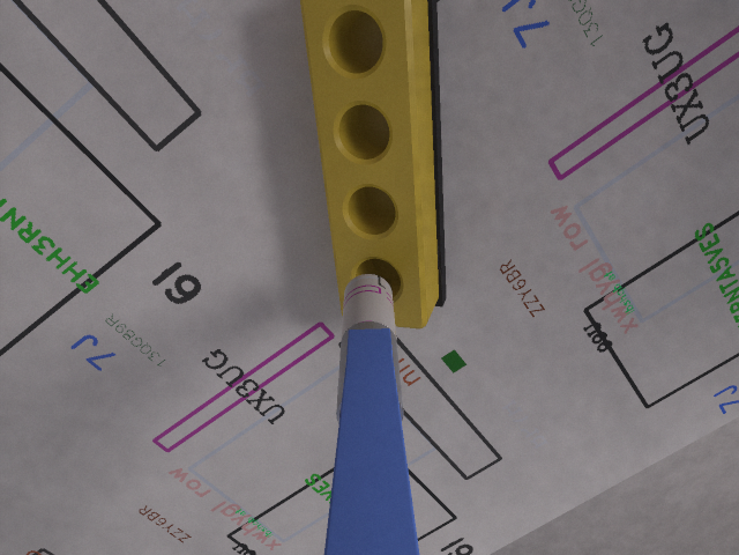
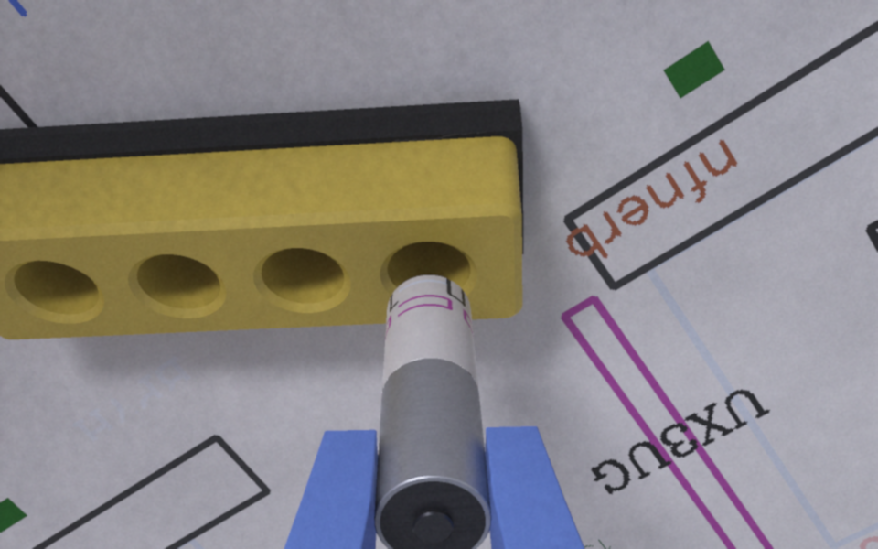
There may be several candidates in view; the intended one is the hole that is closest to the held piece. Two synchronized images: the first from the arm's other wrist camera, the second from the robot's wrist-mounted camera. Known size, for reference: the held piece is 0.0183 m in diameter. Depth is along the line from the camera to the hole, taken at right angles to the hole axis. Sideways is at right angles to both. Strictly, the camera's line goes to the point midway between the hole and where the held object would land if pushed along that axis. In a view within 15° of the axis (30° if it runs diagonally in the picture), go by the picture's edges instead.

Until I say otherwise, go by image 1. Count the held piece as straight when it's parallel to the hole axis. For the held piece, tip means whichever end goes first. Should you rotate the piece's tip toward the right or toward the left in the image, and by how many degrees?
Toward the right, 17°

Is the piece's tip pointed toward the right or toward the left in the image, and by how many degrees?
Toward the left, 17°

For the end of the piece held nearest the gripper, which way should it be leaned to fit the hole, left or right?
left
